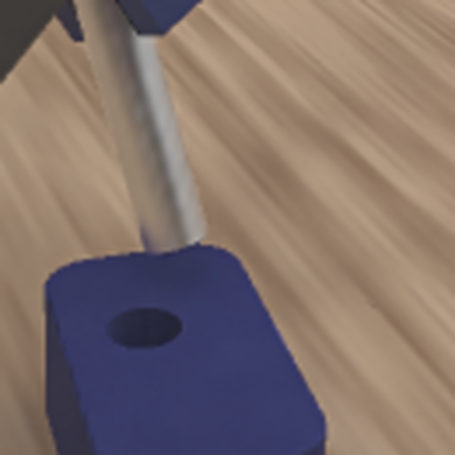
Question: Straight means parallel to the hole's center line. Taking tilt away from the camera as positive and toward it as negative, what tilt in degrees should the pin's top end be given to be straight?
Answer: -12°
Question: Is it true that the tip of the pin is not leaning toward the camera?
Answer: No
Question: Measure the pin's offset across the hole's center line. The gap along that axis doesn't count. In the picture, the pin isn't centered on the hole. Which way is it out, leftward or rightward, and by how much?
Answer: Rightward, 5 mm
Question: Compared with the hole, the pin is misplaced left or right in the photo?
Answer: Right
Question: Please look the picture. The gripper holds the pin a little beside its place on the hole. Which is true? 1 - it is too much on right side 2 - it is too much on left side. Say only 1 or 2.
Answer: 1
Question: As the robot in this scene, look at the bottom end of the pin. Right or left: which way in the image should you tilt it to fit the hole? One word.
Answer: left
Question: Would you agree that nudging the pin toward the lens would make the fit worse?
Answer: No
